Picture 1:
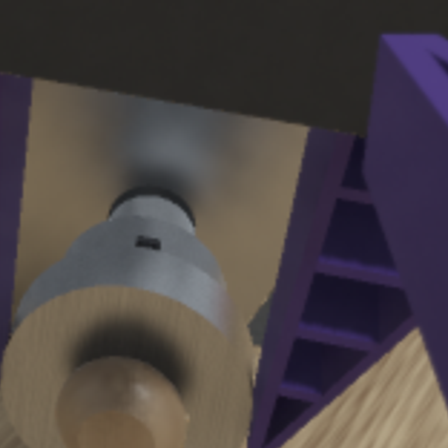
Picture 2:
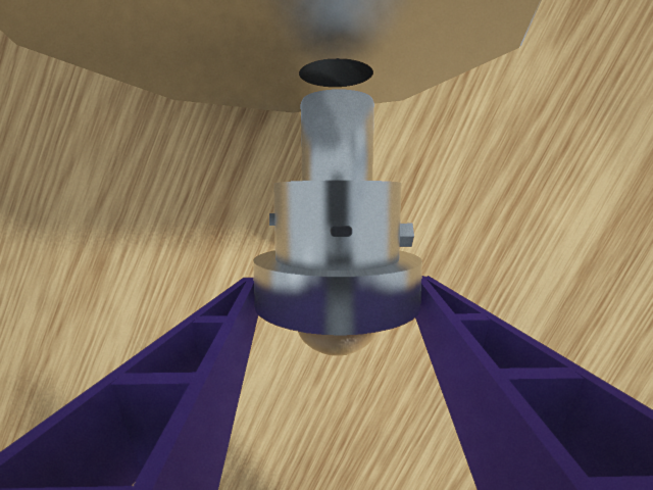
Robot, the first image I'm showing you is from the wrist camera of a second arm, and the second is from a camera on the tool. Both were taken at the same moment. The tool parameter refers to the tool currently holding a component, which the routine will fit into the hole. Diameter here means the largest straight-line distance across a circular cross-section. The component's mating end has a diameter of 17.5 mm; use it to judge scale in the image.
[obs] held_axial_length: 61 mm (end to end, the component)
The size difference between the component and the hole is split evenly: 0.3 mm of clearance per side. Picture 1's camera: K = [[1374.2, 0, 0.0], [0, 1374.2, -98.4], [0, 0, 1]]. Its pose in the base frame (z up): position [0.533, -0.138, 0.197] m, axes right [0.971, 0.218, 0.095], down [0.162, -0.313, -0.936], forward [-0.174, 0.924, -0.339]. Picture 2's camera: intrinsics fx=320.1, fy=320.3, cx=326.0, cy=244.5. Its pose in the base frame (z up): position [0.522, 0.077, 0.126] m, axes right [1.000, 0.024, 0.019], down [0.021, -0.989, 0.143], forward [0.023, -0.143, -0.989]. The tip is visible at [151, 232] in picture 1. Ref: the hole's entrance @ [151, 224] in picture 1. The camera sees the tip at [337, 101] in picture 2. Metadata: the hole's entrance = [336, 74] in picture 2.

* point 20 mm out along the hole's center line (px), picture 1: [142, 281]
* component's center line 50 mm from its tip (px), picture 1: [123, 396]
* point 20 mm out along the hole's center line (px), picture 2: [335, 159]
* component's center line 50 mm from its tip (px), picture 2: [336, 303]
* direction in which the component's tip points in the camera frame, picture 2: [0.00, -0.99, -0.14]
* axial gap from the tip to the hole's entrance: 7 mm
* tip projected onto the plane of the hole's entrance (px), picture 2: [337, 70]
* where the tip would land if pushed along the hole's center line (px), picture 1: [154, 214]

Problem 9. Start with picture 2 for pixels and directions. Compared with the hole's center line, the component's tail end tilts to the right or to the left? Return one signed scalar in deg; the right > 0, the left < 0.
0.0

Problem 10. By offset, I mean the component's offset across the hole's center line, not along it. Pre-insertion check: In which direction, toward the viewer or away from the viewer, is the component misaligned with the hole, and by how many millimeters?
Toward the viewer, 2 mm

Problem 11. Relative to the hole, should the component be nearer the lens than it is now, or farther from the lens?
Farther
